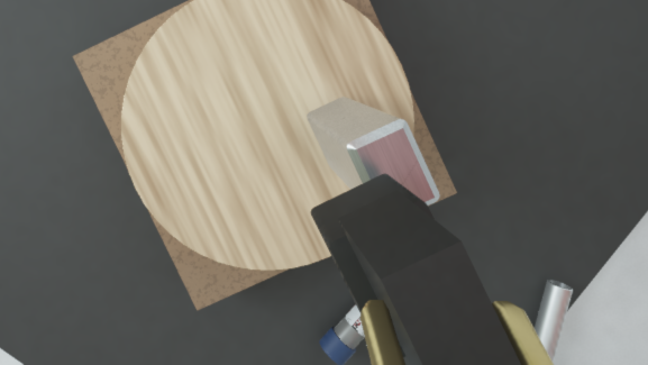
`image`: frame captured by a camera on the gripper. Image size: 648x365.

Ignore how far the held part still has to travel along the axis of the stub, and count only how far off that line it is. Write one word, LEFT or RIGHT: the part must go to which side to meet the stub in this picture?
RIGHT

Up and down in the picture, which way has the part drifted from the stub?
Down

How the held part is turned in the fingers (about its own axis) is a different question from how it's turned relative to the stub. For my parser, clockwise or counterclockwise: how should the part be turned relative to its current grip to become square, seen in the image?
clockwise

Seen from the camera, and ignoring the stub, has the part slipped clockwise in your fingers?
No

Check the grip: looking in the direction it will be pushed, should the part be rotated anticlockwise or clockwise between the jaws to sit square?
It should be rotated clockwise between the jaws.
